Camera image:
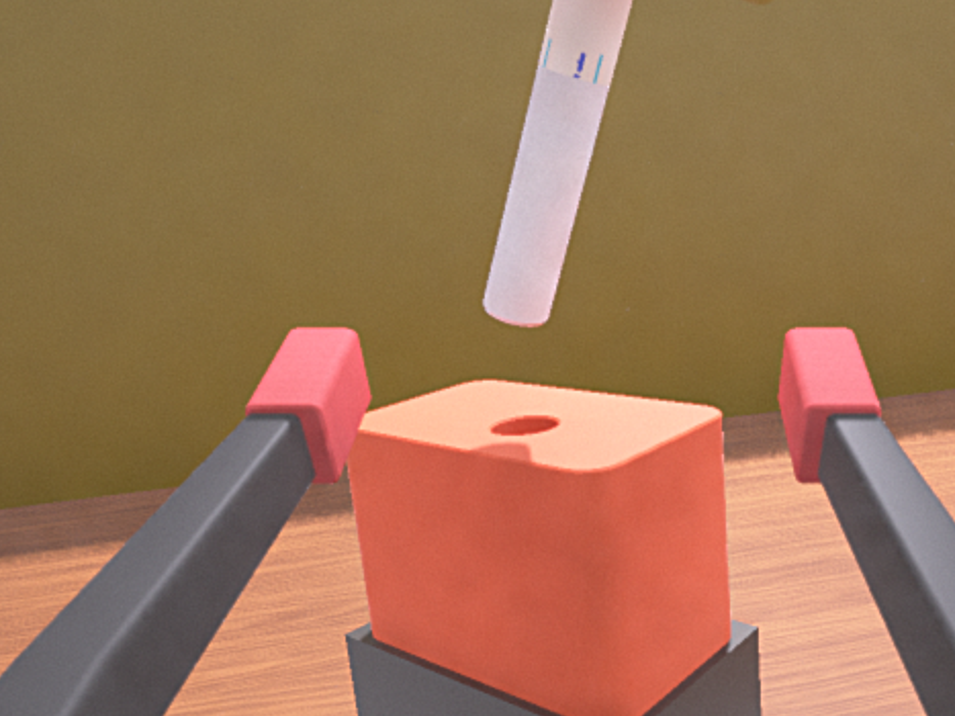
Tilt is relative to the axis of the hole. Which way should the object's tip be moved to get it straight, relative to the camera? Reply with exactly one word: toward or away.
toward

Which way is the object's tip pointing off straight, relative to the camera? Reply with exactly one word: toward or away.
away

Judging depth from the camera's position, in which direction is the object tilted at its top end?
Toward the camera's position

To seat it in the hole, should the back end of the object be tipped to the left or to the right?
left

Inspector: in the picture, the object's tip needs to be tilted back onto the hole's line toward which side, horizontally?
Right
